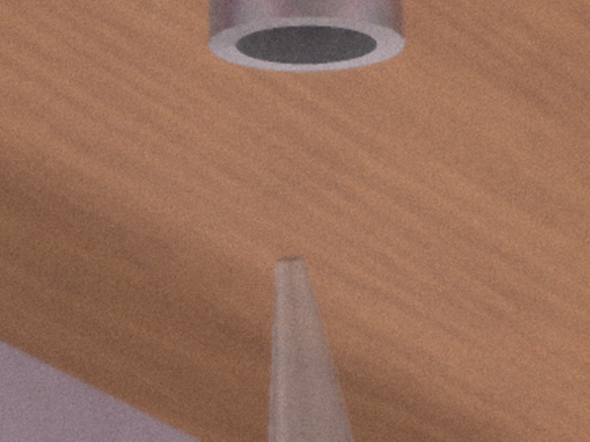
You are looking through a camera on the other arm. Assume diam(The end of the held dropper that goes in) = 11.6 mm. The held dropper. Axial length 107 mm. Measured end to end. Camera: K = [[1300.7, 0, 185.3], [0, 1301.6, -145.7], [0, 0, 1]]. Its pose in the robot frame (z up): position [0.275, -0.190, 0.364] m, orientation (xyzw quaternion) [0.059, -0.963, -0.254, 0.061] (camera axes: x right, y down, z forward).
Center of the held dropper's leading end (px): (290, 258)
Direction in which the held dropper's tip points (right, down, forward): [-0.11, -0.99, 0.12]
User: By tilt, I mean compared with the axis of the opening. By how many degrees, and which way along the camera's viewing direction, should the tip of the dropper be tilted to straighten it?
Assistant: 17.5° away from the camera
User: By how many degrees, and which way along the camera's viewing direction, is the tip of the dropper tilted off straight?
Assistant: 17.5° toward the camera
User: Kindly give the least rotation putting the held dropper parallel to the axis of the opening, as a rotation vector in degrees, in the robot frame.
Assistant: [16, 8, -6]
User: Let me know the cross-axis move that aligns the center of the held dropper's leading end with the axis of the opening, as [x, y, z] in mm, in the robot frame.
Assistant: [-1.0, -2.4, 1.8]
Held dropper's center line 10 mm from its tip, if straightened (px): (292, 391)
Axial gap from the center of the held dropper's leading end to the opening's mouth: 17.1 mm
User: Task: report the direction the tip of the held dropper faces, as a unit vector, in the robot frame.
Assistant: [0.17, -0.78, -0.61]
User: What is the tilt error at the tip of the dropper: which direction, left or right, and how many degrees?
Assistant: Left, 5.6°
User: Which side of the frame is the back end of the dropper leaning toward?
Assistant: Right
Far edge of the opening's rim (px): (305, 64)
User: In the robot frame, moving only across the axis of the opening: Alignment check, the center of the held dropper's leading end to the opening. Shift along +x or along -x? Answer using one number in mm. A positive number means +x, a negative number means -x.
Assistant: -1.0
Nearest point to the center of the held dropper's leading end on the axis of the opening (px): (310, 254)
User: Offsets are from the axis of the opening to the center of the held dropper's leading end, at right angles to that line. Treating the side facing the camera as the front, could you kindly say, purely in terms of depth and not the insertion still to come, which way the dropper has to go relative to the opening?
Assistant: Toward the front
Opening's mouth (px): (306, 45)
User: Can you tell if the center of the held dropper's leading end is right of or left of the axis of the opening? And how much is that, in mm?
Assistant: 1.7 mm left
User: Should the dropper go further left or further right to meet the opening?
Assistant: right
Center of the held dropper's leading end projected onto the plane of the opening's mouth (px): (286, 54)
